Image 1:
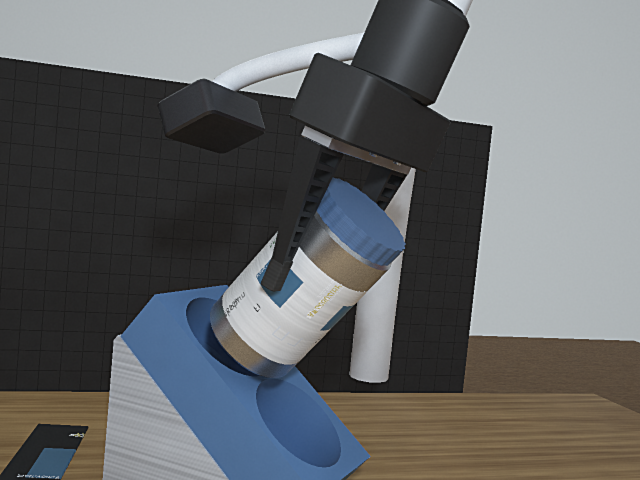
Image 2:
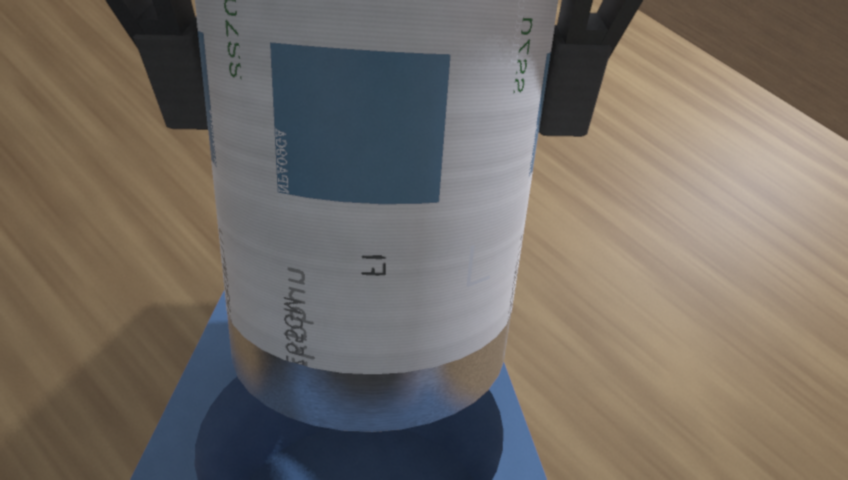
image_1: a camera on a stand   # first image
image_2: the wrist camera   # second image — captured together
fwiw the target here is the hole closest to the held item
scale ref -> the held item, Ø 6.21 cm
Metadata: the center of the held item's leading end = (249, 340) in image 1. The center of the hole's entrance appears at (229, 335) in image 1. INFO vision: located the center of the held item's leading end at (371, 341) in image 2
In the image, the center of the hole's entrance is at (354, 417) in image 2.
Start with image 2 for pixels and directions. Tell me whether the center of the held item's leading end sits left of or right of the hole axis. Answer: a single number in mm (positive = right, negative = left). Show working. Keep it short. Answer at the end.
Leading end at (371, 341), hole at (354, 417)
Gap along the axis ≈ 11.1 mm
Pushed straight in, it lands at (372, 379)
Its miss has a component of 18.4 px right
Scale that way ≈ 4.32 px/mm
Offset = 18.4 / 4.32 = 4.3 mm
=> 4.3
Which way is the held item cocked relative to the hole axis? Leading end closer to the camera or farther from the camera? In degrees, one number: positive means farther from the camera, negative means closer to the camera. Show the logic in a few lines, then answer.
If it were straight, the held item would be seen about 54° from end-on
It's seen about 55° from end-on
Its rear end leans 55 - 54 = 1° farther from the camera, so its leading end points closer to the camera
=> -1
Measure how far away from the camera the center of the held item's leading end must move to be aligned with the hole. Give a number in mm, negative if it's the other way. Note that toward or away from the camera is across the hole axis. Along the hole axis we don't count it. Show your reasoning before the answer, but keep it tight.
Image 2: leading end at (371, 341), hole at (354, 417)
Image 1: leading end at (249, 340), hole at (229, 335)
Let g be the gap along the axis, d the offset away from image 2's camera, and s the offset to the right in image 2
s ≈ 4.2 mm
In image 2 it looks 16.8 mm out along the axis: 0.73 g + 0.69 d - 0.02 s = 16.8
In image 1 it looks 6.1 mm out along the axis: 0.88 g - 0.14 d - 0.46 s = 6.1
Solving: g = 11.1 mm, d = 12.7 mm
=> -12.7
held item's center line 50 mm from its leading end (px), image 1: (299, 285)
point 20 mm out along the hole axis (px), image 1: (248, 314)
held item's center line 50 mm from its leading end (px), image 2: (377, 129)
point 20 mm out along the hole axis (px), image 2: (352, 343)
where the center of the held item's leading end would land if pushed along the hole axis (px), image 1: (238, 351)
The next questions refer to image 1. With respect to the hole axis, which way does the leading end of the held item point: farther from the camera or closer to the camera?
farther
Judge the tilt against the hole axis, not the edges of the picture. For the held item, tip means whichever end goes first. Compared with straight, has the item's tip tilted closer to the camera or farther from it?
Farther from the camera.
